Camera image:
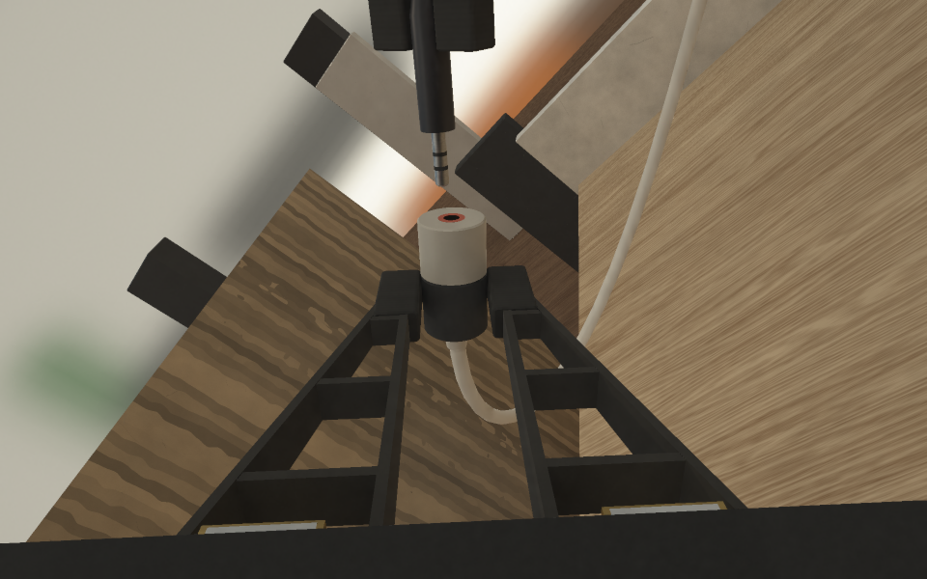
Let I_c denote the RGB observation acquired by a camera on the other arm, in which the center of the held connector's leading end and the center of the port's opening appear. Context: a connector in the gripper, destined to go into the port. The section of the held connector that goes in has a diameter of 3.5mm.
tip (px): (442, 185)
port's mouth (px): (451, 217)
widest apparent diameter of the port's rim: 16 px
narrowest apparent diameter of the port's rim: 5 px
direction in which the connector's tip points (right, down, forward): [0.06, 0.89, 0.45]
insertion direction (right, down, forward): [0.03, 0.90, 0.44]
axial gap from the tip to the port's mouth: 8.4 mm
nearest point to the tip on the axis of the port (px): (450, 185)
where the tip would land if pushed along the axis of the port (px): (444, 217)
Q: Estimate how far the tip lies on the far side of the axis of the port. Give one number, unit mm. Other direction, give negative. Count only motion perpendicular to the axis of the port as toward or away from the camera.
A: 0.6
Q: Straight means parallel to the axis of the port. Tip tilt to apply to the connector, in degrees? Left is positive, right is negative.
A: +2°
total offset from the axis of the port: 2.0 mm
